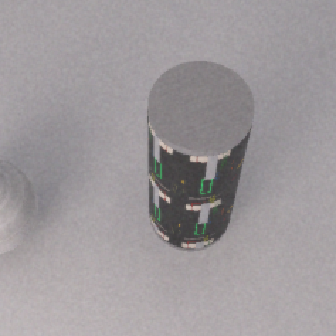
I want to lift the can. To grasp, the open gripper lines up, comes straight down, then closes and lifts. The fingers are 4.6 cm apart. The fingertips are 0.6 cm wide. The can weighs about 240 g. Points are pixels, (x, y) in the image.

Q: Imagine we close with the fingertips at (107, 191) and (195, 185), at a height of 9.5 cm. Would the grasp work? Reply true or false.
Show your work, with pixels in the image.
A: Way in: a finger hits the can at (201, 145).
Answer: false
